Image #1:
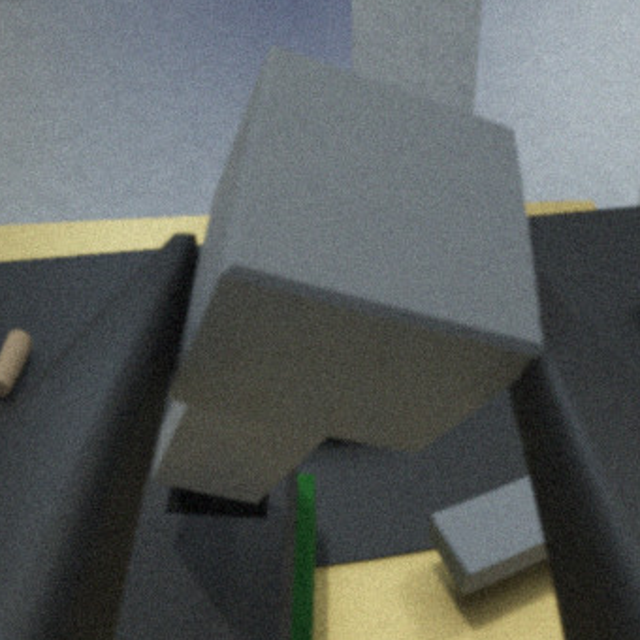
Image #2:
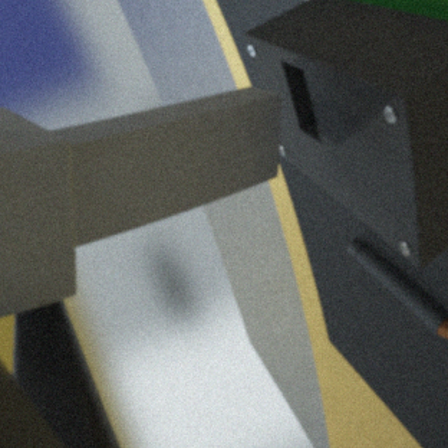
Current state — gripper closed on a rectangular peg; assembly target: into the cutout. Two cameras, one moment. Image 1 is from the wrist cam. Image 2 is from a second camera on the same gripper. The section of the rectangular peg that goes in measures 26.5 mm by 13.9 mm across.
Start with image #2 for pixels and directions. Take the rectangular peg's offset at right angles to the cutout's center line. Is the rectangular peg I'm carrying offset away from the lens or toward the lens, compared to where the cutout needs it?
It's offset toward the lens.

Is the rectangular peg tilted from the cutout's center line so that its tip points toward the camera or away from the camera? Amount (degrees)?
Away, 28.3°

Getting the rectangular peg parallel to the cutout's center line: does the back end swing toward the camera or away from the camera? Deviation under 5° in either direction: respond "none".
Away

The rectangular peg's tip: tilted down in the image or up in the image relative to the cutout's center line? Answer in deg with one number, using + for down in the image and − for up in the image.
+7.8

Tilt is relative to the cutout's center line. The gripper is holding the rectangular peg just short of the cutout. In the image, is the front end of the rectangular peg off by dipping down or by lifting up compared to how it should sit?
down

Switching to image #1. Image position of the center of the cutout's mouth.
(218, 494)

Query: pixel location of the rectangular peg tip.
(208, 467)

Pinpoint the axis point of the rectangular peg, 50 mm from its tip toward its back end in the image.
(259, 392)

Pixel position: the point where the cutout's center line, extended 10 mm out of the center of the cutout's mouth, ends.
(214, 471)

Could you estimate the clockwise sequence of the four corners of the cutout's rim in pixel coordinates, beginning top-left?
(173, 471), (270, 475), (267, 518), (164, 513)

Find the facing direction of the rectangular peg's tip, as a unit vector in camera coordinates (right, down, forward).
[-0.35, 0.58, 0.74]

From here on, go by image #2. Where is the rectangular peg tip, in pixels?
(265, 130)

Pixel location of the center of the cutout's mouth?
(301, 101)

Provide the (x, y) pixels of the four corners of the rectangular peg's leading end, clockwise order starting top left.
(252, 88), (281, 94), (278, 173), (250, 163)

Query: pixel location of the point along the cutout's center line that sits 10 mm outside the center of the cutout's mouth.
(277, 115)

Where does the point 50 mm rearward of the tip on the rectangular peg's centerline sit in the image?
(138, 168)

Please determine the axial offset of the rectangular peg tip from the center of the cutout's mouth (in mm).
17 mm

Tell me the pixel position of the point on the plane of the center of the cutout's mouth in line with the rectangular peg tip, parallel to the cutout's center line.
(309, 106)

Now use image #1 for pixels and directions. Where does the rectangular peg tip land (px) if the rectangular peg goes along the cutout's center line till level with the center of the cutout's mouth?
(216, 508)
